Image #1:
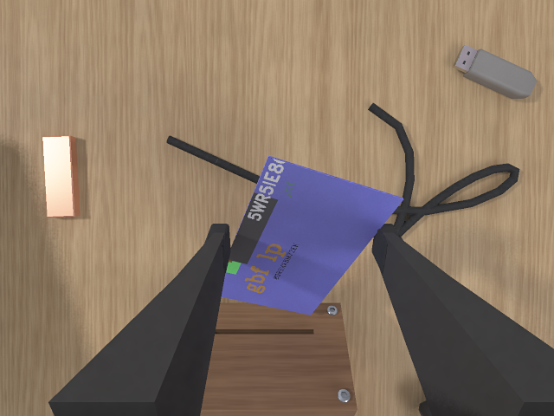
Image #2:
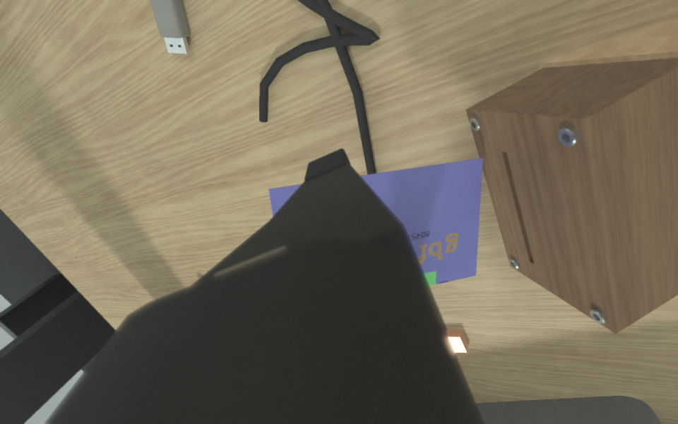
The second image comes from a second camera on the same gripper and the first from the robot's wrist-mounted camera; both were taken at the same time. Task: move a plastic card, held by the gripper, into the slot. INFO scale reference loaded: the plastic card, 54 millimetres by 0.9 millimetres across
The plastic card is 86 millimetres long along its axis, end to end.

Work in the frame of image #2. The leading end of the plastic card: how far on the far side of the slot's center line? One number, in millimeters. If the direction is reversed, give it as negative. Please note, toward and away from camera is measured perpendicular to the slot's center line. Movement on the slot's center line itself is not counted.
+5.2
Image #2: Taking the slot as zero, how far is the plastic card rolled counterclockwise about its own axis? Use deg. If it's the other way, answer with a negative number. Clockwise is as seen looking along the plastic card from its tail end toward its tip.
0
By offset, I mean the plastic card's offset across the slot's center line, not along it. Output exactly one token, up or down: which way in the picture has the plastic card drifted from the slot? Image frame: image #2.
up
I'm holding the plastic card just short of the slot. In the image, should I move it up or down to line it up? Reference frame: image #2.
down
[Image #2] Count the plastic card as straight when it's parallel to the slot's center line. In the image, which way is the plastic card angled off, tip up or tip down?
Tip down
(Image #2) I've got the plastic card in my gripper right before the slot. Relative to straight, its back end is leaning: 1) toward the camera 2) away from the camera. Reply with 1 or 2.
1
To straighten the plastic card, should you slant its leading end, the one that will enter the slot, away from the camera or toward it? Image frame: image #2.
toward
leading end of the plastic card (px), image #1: (262, 304)
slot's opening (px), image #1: (261, 331)
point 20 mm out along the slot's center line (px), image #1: (260, 311)
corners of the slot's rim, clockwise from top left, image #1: (209, 329), (313, 329), (314, 334), (208, 334)
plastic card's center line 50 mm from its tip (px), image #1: (300, 242)
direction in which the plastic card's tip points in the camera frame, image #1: [-0.35, 0.70, 0.63]
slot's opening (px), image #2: (518, 211)
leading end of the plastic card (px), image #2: (478, 220)
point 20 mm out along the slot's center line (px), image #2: (478, 234)
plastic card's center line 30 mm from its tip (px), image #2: (414, 232)
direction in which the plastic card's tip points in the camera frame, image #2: [0.96, -0.16, 0.21]
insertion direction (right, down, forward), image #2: [0.87, -0.48, 0.09]
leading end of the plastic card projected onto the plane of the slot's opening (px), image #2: (506, 204)
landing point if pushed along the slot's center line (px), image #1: (263, 319)
